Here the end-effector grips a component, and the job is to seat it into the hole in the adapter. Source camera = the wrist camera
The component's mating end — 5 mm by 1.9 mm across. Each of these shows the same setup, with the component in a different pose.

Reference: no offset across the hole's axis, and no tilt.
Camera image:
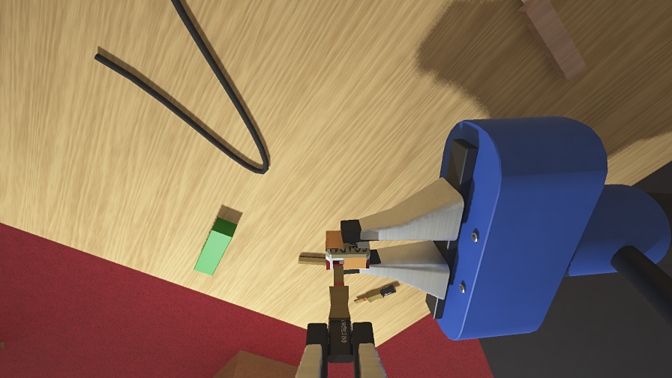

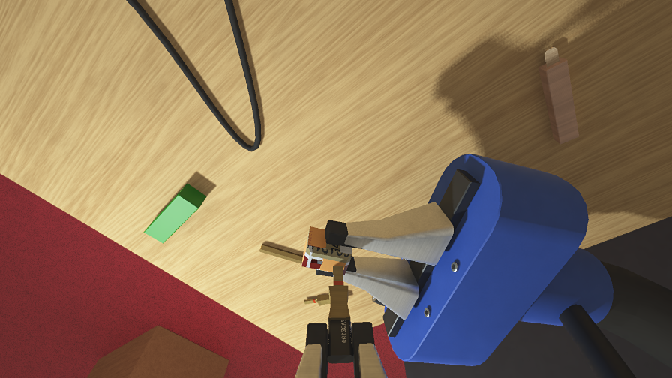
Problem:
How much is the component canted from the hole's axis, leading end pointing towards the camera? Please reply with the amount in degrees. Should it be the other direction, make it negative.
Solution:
0
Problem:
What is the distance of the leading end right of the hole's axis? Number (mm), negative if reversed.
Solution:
11
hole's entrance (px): (316, 261)

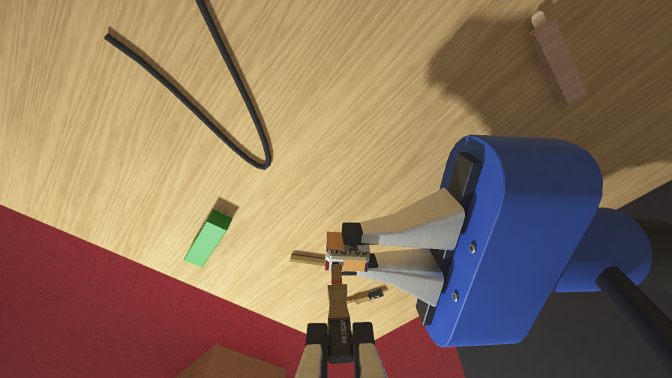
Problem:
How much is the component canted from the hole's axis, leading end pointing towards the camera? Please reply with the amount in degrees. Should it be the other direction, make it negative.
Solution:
3
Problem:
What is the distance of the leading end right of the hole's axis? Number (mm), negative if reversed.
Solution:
-1
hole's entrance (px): (337, 263)

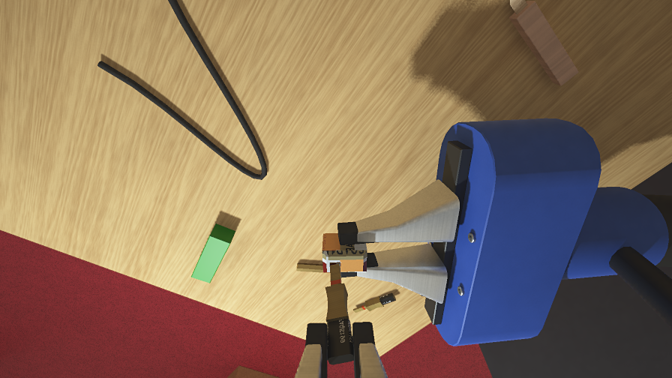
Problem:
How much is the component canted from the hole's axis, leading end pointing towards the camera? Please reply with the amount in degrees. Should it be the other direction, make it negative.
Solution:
5
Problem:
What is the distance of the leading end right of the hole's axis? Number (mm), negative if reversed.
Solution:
0
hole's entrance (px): (335, 264)

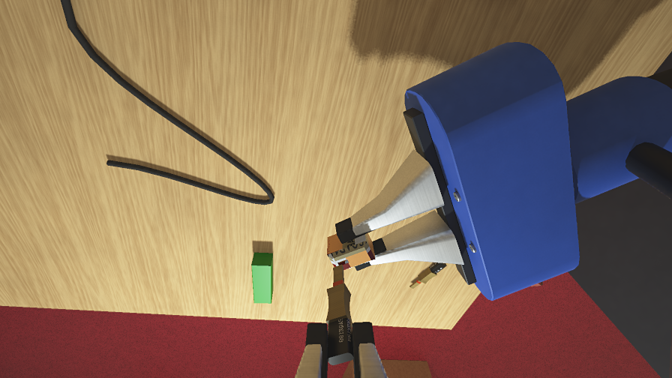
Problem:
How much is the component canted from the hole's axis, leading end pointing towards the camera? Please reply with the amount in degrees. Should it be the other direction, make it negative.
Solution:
1
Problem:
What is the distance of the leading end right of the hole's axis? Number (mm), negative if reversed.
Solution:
-3
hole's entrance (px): (343, 262)

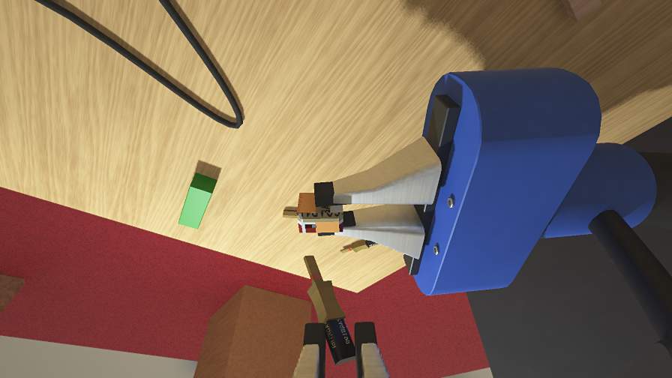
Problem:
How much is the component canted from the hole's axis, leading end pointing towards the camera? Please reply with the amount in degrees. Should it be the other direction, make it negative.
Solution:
5
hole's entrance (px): (310, 226)

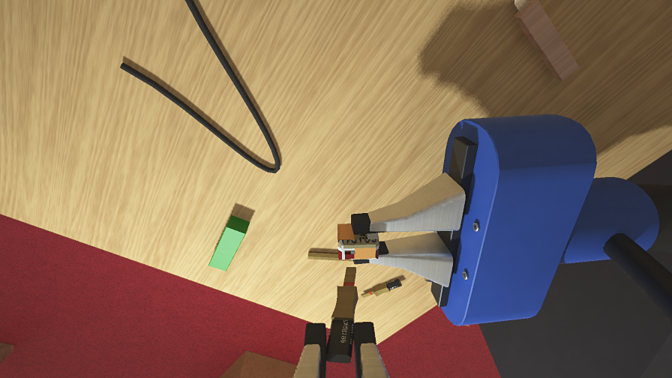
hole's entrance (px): (349, 252)
